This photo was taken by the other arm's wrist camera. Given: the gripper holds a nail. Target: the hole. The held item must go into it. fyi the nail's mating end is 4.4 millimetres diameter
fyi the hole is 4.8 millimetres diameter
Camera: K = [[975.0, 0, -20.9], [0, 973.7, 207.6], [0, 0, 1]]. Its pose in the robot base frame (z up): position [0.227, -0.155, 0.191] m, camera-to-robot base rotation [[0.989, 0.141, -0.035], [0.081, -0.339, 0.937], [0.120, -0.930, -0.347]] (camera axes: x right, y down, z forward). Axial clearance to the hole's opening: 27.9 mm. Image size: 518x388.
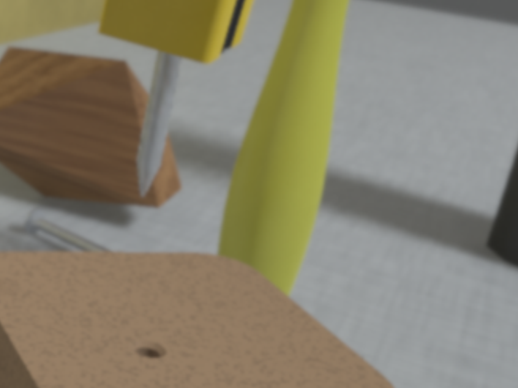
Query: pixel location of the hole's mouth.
(148, 348)

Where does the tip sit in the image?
(142, 196)

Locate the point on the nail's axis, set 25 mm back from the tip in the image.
(167, 62)

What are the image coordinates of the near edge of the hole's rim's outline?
(147, 354)

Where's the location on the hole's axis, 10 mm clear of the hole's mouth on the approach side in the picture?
(158, 301)

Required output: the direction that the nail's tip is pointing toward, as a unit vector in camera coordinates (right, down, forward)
[-0.12, 0.93, 0.35]

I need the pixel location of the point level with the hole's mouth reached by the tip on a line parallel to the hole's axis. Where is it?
(116, 330)

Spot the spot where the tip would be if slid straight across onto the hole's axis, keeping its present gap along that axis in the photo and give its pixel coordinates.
(176, 211)

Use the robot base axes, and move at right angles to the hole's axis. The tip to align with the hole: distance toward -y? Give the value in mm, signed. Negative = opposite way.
5.8

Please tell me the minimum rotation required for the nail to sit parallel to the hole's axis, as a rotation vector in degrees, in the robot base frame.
[0, 0, 0]

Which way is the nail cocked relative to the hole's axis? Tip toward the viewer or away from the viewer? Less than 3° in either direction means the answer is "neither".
neither

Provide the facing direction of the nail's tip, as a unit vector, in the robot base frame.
[0.00, 0.00, -1.00]

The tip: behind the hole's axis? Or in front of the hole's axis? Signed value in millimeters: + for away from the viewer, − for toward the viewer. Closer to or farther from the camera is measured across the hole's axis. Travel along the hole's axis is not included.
4.9

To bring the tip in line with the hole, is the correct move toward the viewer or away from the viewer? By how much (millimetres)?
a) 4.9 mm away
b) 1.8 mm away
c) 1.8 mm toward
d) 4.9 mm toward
d

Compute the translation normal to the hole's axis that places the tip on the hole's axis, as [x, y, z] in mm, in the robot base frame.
[5.7, -5.8, 0.0]

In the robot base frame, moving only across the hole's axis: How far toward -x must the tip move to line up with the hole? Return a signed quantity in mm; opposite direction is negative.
-5.7

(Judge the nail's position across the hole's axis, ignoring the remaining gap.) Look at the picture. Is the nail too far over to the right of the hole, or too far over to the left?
left

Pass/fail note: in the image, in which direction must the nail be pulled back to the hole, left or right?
Right
